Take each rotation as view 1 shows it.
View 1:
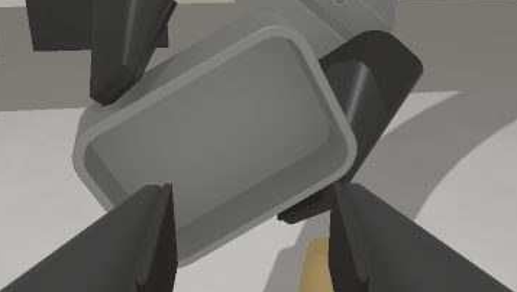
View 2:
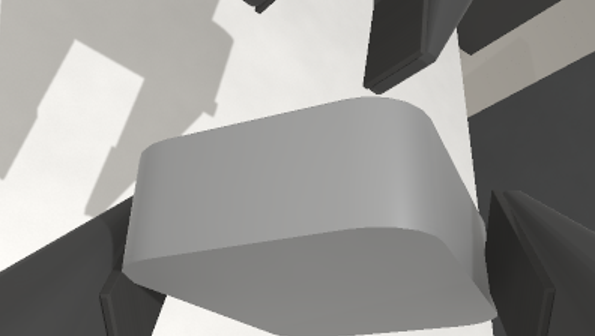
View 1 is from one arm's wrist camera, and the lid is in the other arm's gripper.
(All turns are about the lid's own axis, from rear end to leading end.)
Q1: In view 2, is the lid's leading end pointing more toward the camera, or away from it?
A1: Away

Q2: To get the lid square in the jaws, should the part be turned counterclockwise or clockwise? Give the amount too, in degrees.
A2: Counterclockwise, 22 degrees

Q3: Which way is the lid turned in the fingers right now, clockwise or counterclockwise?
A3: Clockwise

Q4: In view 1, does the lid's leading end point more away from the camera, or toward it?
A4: Toward
